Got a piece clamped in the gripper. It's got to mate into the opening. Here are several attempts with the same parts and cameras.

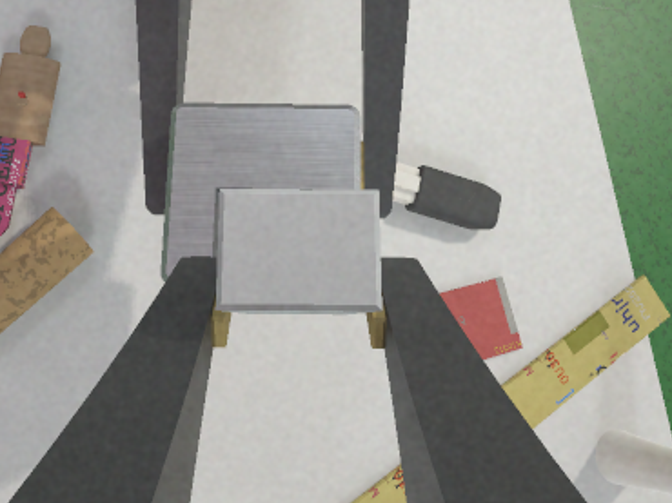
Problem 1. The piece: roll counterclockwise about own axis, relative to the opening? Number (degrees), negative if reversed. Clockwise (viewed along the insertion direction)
1
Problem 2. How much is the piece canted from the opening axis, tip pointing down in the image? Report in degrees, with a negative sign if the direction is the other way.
0
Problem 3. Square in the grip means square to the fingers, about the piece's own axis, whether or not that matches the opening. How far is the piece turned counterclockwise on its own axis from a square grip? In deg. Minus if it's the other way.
0
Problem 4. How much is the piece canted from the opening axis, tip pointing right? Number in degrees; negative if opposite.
-1

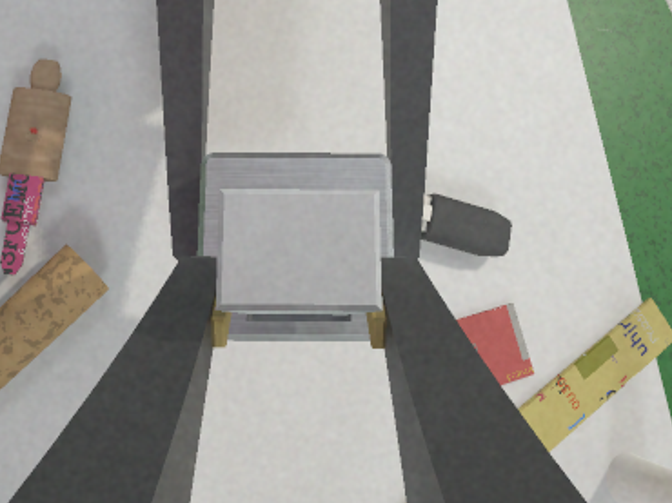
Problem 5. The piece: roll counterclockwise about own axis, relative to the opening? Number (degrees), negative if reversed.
0
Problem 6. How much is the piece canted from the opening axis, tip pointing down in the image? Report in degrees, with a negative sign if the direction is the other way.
0
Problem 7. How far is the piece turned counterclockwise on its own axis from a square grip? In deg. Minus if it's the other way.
0
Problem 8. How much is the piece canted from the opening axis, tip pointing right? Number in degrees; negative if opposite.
0

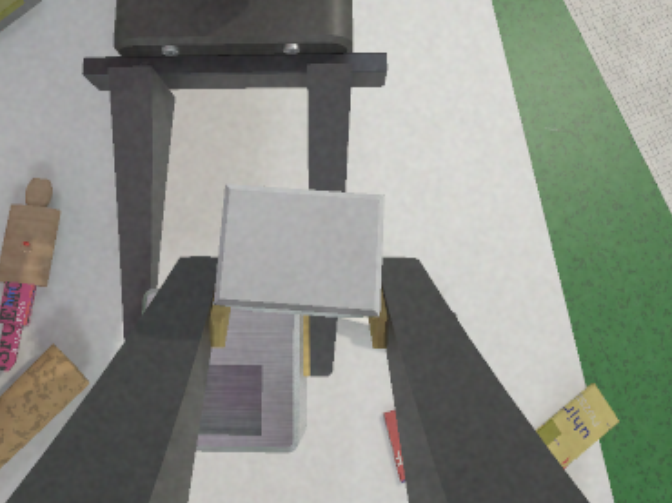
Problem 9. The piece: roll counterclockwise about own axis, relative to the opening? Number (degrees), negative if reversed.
-4
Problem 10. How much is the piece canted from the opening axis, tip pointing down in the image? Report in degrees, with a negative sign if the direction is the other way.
-3
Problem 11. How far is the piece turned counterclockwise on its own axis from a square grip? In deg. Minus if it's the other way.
-4
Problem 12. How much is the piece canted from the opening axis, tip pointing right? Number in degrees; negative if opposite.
-3

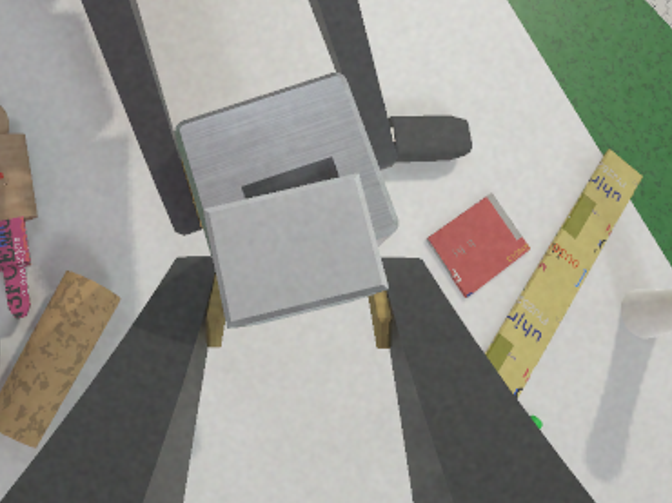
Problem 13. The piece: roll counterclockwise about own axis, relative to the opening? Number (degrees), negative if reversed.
-5
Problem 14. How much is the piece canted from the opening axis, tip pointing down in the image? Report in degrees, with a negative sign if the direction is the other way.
0
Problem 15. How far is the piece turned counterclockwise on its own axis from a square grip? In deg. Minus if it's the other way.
13
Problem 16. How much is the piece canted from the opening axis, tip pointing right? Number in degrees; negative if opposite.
0

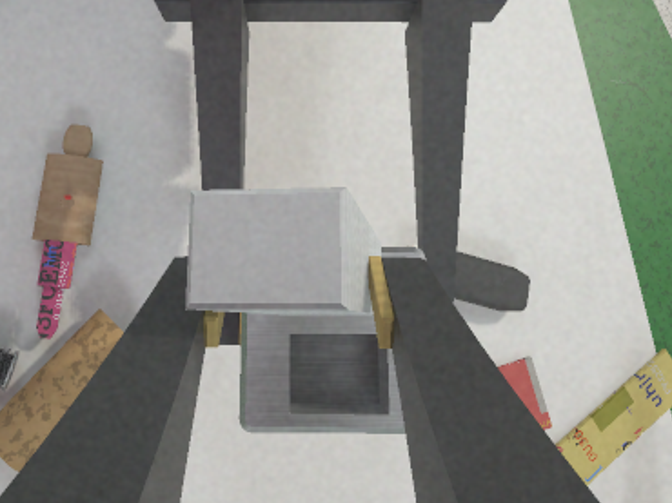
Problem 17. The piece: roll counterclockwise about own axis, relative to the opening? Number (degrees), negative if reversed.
0
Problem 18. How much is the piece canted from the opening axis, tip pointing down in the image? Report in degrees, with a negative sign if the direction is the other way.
0
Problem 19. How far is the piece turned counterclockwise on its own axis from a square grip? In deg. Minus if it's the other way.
0
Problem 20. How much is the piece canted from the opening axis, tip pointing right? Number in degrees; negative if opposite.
9

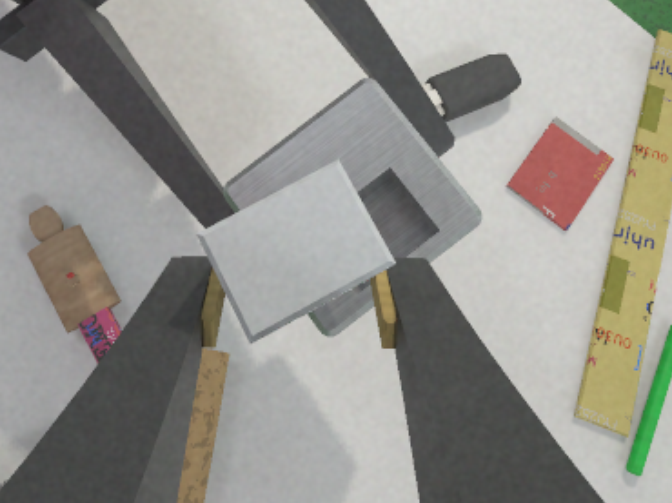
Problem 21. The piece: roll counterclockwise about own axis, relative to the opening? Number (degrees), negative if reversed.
-9
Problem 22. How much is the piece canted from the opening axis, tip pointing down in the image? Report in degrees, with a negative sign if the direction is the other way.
4
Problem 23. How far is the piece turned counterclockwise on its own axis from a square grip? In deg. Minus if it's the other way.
28
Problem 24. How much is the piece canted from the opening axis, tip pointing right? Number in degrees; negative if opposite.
-7

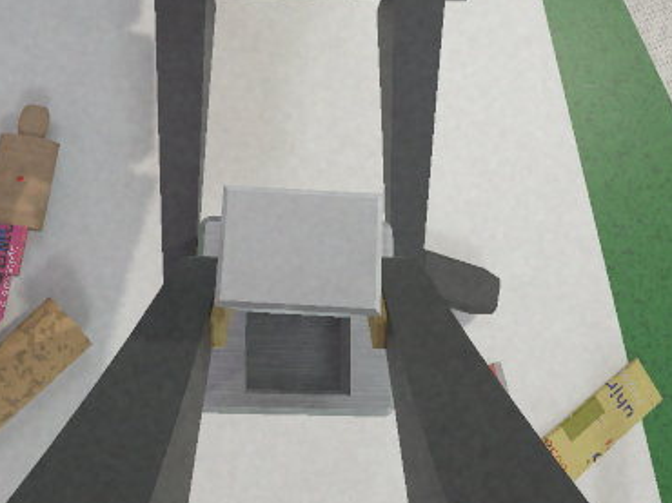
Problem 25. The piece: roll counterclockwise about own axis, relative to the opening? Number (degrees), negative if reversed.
-2
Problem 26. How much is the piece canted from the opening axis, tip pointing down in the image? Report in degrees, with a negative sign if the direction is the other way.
-2
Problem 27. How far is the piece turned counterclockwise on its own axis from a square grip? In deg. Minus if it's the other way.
-3
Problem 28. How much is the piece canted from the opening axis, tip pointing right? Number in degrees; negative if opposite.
2
